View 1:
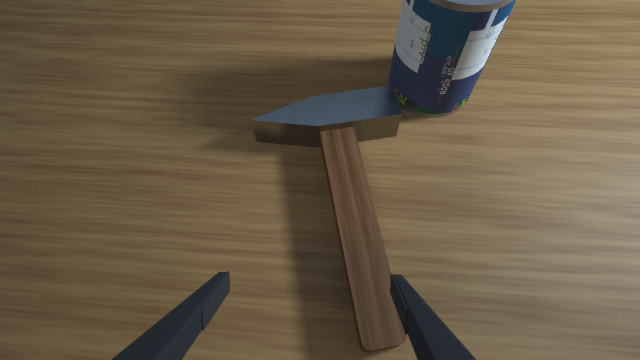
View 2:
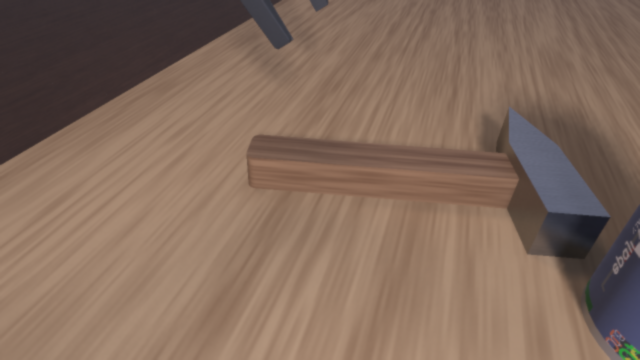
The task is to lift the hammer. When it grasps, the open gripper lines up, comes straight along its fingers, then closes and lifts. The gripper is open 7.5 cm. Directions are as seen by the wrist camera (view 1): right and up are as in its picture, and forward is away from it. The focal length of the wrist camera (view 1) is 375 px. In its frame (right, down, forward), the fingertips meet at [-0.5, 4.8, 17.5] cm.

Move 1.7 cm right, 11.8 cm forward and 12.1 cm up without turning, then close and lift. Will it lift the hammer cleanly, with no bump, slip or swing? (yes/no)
no

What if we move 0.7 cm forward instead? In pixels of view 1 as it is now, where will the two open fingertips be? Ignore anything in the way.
[233, 276] and [387, 279]

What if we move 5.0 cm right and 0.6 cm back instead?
[336, 284] and [504, 286]

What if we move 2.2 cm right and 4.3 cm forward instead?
[284, 261] and [413, 262]

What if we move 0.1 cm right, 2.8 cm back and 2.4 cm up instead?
[215, 240] and [405, 242]

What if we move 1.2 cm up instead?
[229, 255] and [390, 256]

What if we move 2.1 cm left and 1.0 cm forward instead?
[192, 275] and [344, 277]

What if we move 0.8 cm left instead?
[213, 281] and [373, 283]
